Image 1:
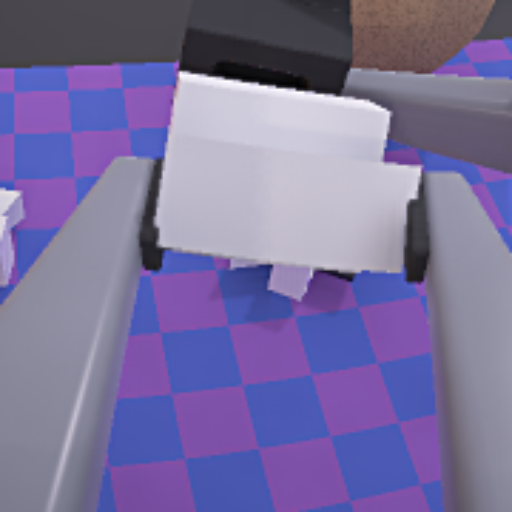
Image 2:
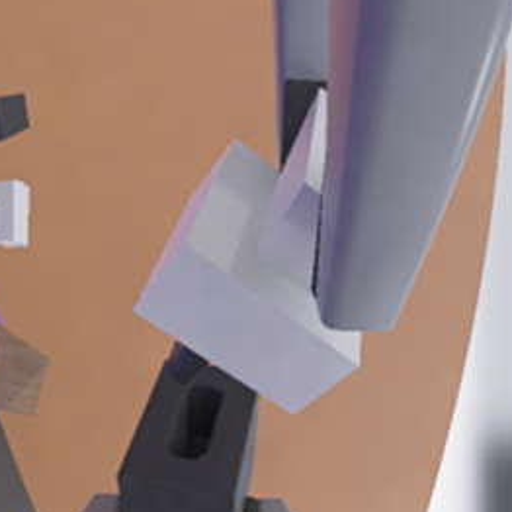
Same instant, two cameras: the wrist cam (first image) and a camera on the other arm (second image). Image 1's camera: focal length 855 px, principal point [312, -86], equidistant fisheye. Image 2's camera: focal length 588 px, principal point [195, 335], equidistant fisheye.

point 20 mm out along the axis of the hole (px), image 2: [195, 326]
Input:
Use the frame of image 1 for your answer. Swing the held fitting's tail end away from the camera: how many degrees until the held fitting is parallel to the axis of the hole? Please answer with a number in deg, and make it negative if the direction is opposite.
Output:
34
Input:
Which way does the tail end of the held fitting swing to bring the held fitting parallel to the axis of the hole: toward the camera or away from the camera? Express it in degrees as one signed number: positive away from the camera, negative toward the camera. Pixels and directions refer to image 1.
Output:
34
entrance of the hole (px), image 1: [259, 84]
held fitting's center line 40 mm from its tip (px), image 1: [287, 204]
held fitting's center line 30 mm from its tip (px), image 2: [304, 222]
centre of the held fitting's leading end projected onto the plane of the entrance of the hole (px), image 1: [258, 89]
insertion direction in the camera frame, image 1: [0.02, -0.47, 0.88]
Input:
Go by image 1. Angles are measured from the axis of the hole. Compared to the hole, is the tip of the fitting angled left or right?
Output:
Left.
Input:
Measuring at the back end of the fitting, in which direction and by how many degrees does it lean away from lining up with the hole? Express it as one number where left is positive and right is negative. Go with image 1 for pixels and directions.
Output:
-8°
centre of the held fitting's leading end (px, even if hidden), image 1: [252, 146]
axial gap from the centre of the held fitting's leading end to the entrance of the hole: 16 mm
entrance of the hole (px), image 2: [195, 418]
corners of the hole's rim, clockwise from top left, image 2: [188, 381], [224, 386], [203, 459], [163, 453]
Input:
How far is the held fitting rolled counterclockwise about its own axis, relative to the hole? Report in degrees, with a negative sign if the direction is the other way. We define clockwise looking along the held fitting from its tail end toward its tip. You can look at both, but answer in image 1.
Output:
1
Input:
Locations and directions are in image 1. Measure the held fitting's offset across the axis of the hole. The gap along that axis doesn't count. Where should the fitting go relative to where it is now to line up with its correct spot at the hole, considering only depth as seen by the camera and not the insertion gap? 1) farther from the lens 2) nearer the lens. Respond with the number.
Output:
2
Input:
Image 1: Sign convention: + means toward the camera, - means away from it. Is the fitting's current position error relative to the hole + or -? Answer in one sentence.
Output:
The error is -.
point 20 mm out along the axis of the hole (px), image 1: [252, 157]
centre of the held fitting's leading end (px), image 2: [186, 346]
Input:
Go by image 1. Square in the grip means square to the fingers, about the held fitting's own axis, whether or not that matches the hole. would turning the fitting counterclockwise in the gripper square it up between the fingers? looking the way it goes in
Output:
yes
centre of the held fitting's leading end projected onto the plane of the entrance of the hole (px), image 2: [188, 416]
